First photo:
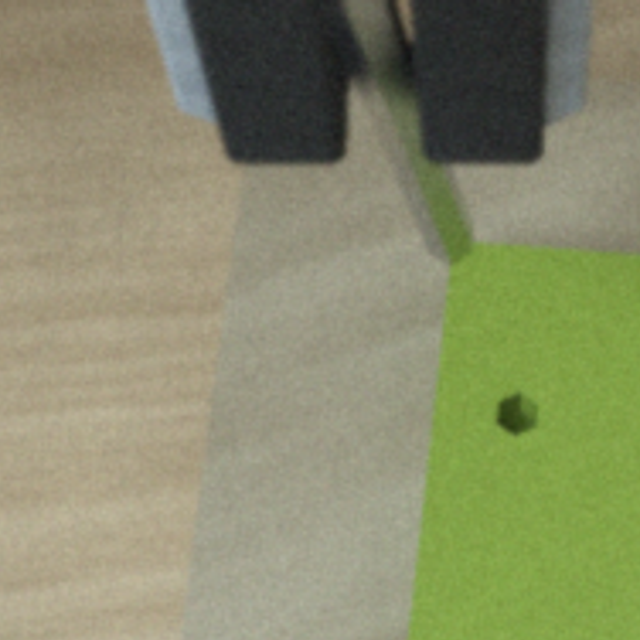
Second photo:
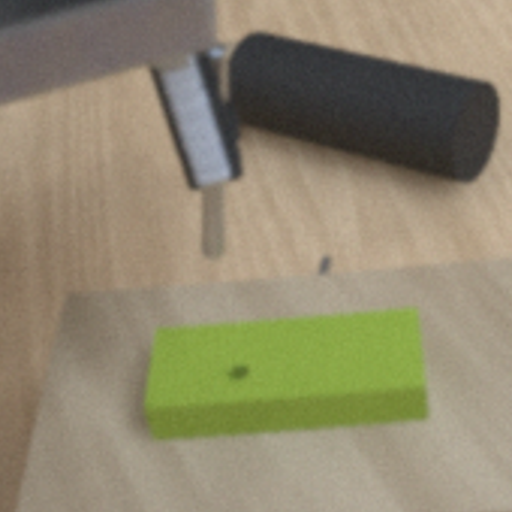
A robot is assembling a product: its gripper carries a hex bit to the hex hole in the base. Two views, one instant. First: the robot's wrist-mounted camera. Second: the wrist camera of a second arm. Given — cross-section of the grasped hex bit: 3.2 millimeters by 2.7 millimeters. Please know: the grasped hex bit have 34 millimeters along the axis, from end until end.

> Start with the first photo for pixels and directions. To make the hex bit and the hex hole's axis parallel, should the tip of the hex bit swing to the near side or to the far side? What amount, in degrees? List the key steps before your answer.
If it were straight, the hex bit would be seen about 31° from end-on
It's seen about 23° from end-on
Its back end leans 31 - 23 = 8° to the near side, so its tip points to the far side
=> Near side, 8°

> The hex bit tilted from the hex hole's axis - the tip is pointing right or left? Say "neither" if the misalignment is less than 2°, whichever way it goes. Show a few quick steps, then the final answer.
Tip at [452, 241]
20 mm back along its center line: [385, 72]
If it were straight, that would be at [420, 6]
The difference has a component of 40.7 px left
At about 21.46 px/mm, that's 40.7 / 21.46 = 1.9 mm
Its back end leans asin(1.9 / 20) = 5° that way, so its tip points right
=> Right
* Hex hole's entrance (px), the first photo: [518, 412]
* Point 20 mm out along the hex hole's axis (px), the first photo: [510, 283]
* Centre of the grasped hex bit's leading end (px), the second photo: [212, 254]
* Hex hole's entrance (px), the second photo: [237, 372]
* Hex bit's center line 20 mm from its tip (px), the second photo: [213, 138]
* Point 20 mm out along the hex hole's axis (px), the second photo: [217, 269]
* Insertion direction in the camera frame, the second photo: [0.02, 0.86, 0.51]
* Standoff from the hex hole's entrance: 25.1 mm
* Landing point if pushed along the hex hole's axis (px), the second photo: [238, 386]
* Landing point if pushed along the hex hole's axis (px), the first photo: [475, 413]

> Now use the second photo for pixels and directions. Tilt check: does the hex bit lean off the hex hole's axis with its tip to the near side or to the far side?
Far side

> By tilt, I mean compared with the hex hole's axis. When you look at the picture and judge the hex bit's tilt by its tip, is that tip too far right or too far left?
The tip is too far left.

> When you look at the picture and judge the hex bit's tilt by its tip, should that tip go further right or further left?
The tip should go further right.
